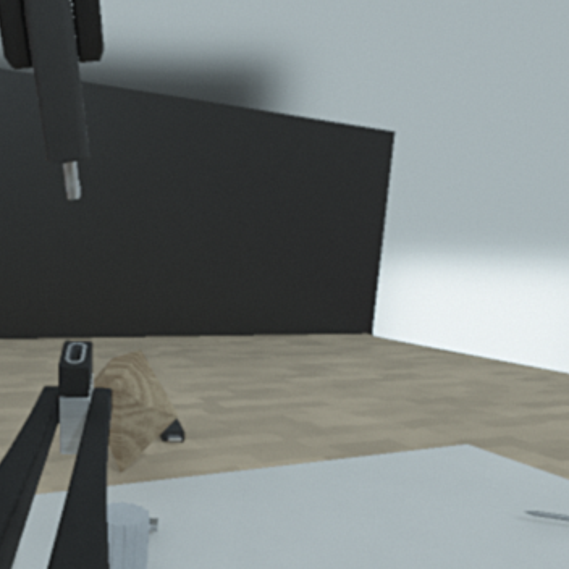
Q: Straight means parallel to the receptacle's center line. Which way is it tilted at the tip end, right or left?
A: right
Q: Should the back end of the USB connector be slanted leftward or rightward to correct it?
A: It should be slanted rightward.
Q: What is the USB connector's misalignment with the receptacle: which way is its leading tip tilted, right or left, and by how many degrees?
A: Right, 7 degrees
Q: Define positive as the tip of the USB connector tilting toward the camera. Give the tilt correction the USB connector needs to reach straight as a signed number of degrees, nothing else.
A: -6
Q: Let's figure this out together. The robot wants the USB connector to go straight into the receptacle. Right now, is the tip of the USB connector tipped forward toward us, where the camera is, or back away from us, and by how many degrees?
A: Forward toward us, 6 degrees.
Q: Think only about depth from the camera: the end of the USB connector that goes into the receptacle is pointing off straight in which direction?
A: Toward the camera
